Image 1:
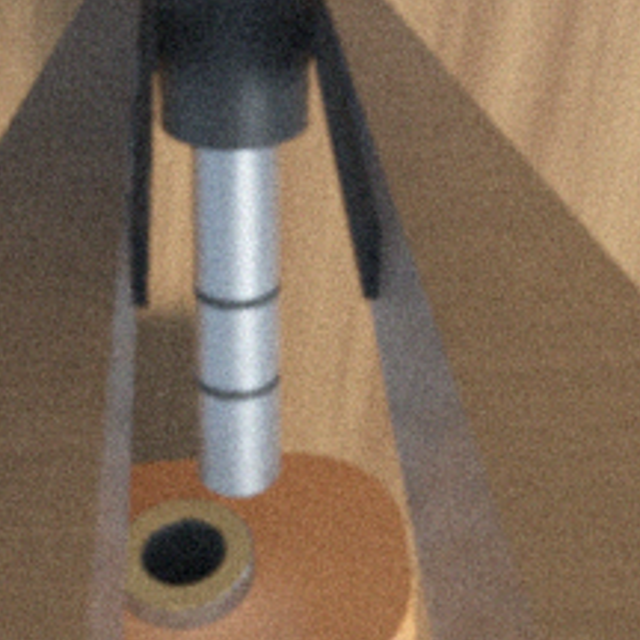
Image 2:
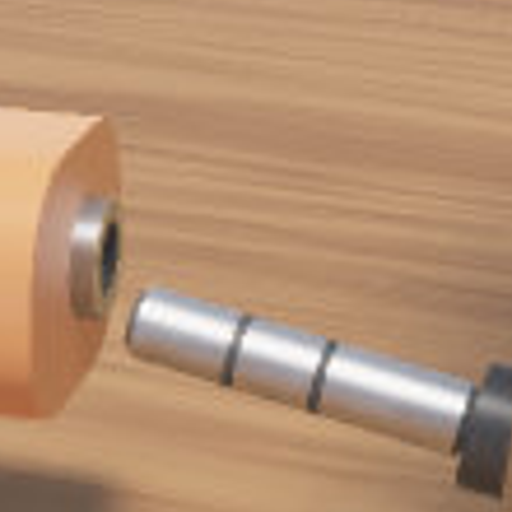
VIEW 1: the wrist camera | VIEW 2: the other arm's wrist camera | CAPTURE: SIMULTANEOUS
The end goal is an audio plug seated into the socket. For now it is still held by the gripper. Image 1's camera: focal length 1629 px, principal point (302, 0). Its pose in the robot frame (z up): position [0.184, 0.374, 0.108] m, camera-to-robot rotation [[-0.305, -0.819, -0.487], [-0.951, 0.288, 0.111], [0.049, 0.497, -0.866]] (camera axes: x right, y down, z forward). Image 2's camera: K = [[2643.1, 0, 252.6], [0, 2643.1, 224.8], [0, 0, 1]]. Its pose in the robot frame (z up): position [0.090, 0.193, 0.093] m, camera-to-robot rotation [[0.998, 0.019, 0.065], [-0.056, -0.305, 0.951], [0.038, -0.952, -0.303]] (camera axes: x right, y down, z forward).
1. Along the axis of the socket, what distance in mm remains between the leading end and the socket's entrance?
3.4 mm

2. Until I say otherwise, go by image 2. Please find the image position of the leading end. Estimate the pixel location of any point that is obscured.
(133, 319)

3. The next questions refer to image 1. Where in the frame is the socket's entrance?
(183, 552)

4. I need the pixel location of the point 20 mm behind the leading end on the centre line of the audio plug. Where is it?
(236, 246)

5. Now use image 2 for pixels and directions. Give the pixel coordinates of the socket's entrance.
(109, 258)

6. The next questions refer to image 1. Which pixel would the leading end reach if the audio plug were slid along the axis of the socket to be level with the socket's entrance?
(242, 510)

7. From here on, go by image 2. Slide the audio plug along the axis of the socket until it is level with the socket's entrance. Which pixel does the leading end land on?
(95, 315)

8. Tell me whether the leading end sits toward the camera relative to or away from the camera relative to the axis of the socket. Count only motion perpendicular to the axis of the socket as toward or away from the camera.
toward

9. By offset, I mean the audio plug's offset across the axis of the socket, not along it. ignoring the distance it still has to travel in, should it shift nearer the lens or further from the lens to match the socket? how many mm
further from the lens, 3.0 mm

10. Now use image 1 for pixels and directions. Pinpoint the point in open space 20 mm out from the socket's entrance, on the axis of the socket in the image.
(156, 351)

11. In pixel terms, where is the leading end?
(238, 479)

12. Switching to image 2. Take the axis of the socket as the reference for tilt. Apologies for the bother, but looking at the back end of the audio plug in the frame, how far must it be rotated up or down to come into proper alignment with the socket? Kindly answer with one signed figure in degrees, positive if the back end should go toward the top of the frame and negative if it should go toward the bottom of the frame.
+11°
